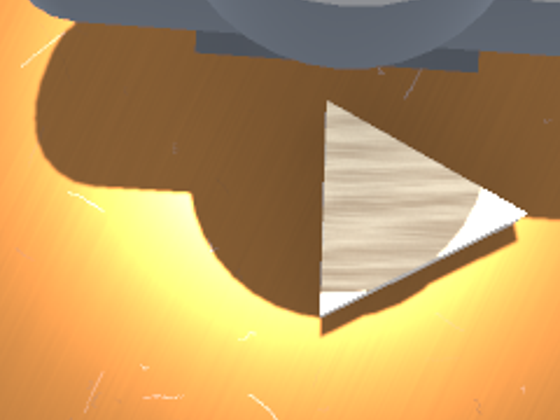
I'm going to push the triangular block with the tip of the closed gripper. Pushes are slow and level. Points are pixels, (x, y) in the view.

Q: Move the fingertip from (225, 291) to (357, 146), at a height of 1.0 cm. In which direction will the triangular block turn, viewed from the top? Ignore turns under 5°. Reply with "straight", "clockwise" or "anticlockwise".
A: clockwise
